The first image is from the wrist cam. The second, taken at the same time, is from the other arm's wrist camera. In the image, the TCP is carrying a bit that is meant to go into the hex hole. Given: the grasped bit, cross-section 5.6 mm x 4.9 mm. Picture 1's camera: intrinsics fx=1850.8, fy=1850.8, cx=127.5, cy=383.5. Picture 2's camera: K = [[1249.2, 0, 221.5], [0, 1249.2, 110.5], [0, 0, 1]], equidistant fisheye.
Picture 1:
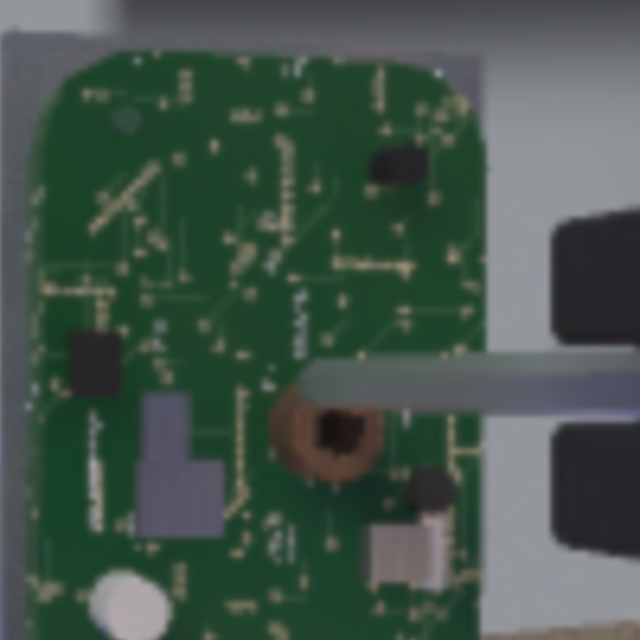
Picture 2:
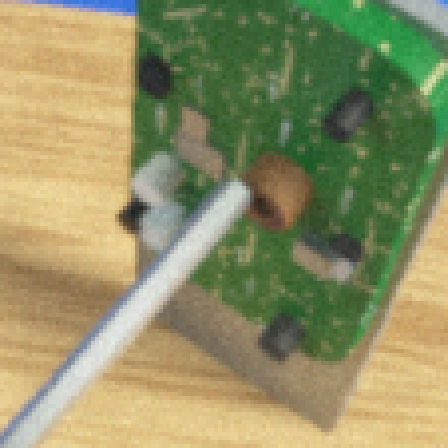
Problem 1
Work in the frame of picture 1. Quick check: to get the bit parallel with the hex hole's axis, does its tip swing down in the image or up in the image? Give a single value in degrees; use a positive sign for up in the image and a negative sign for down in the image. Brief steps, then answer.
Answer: Tip at (317, 383)
50 mm back along its center line: (535, 383)
If it were straight, that would be at (536, 403)
The difference has a component of 19.5 px up in the image
At about 11.91 px/mm, that's 19.5 / 11.91 = 1.6 mm
Its tail end leans asin(1.6 / 50) = 2° that way, so its tip points down in the image
Answer: +2

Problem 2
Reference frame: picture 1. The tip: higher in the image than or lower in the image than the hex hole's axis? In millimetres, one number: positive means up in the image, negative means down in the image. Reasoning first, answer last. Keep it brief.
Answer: Tip at (317, 383), hex hole at (339, 431)
Gap along the axis ≈ 2.2 mm
Pushed straight in, it lands at (310, 383)
Its miss has a component of 44.7 px up in the image
Scale that way ≈ 8.97 px/mm
Offset = 44.7 / 8.97 = 5.0 mm
Answer: +5.0

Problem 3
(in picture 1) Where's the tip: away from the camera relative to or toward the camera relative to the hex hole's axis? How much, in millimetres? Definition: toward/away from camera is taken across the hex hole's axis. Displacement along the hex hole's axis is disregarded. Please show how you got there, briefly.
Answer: Picture 1: tip at (317, 383), hex hole at (339, 431)
Picture 2: tip at (237, 189), hex hole at (259, 208)
Let g be the gap along the axis, d the offset away from picture 1's camera, and s the offset downward in picture 1
s ≈ -5.0 mm
In picture 1 it looks -3.1 mm out along the axis: 0.38 g + 0.92 d + 0.03 s = -3.1
In picture 2 it looks -0.1 mm out along the axis: 0.88 g - 0.05 d + 0.46 s = -0.1
Solving: g = 2.3 mm, d = -4.1 mm
Answer: toward, 4.1 mm

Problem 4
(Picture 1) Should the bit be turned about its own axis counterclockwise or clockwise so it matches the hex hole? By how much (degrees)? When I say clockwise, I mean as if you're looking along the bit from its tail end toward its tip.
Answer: Hard to tell from this view: probably between 38 deg clockwise and 8 deg clockwise. A closer look or another angle would help.

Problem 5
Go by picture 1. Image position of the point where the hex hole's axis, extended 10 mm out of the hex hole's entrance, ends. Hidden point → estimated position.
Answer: (374, 437)

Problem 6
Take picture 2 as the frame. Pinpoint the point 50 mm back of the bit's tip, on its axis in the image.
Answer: (40, 417)

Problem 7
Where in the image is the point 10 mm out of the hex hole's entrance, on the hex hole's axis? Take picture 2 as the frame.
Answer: (225, 250)

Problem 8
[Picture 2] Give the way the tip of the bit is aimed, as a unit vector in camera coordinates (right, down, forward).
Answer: [0.57, -0.63, 0.53]

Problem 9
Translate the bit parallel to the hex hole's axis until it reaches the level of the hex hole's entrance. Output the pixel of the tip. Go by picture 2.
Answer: (245, 180)
